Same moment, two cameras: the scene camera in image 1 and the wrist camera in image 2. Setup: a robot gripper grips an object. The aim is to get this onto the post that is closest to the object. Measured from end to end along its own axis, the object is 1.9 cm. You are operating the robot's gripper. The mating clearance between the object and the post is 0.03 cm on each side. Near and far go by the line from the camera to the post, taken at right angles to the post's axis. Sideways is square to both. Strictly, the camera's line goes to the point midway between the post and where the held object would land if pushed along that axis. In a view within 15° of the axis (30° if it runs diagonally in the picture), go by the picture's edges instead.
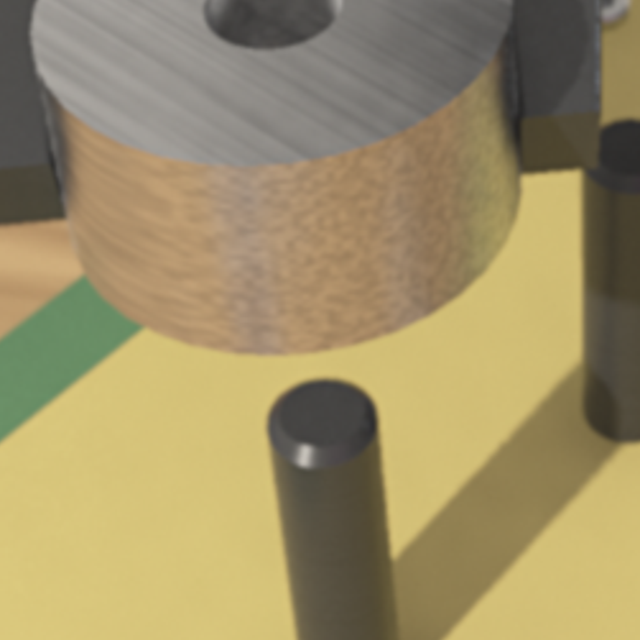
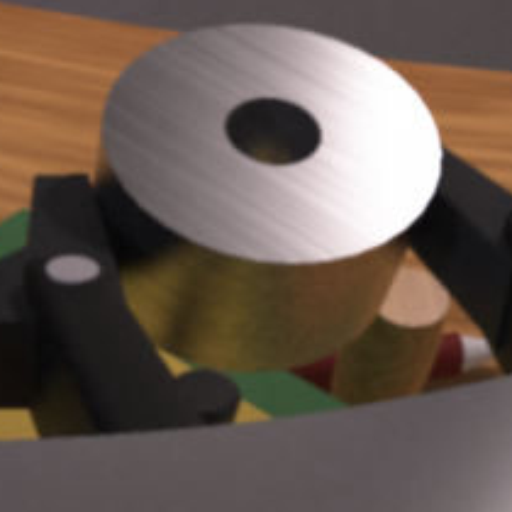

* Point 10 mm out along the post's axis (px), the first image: (313, 340)
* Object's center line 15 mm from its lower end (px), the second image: (266, 158)
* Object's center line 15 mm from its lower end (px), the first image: (277, 49)

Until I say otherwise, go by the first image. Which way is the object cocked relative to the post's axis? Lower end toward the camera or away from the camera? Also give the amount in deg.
Toward, 6 deg
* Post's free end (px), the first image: (321, 413)
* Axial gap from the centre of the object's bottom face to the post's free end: 28.2 mm
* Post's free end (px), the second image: (205, 390)

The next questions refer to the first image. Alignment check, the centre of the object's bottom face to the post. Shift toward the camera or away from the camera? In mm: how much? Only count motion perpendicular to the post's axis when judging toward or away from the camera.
0.0 mm

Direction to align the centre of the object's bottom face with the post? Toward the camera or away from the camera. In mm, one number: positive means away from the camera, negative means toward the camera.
0.0
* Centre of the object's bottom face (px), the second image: (240, 246)
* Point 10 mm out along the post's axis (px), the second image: (217, 344)
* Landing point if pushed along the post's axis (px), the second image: (205, 390)
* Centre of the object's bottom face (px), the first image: (296, 195)
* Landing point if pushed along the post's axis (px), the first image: (321, 413)
